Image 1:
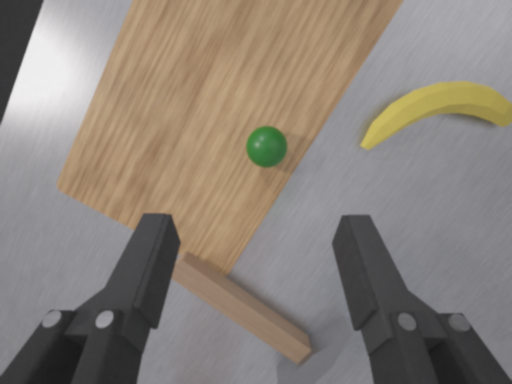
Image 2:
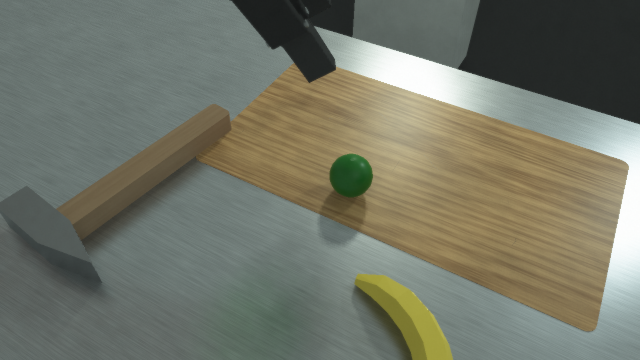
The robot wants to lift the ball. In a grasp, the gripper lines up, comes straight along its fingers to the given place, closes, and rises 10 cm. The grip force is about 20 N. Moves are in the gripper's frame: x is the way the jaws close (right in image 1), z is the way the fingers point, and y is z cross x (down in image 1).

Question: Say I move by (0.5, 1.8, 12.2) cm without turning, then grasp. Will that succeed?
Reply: No.

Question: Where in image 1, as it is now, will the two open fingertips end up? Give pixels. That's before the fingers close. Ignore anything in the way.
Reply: (221, 127) and (304, 128)

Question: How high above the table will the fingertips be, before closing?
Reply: 3.7 cm
